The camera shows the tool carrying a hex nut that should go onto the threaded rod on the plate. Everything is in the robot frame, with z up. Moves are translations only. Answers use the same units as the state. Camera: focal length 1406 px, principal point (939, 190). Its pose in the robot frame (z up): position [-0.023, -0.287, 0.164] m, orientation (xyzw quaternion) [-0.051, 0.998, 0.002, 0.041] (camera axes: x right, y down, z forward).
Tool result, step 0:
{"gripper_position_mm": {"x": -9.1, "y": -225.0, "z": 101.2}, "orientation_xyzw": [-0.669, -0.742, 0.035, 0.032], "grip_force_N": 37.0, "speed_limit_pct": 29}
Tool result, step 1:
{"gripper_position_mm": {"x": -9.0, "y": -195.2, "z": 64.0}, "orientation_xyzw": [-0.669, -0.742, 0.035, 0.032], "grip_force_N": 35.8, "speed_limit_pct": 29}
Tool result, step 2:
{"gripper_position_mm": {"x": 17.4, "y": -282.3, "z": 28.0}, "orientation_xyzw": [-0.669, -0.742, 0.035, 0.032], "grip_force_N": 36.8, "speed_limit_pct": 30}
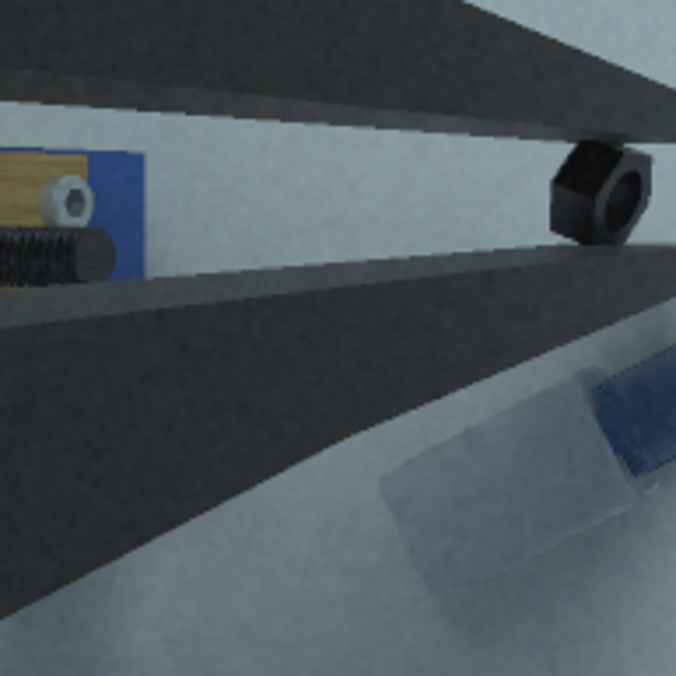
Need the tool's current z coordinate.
28.0 mm
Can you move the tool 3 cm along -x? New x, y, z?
{"x": -12.6, "y": -282.3, "z": 28.0}
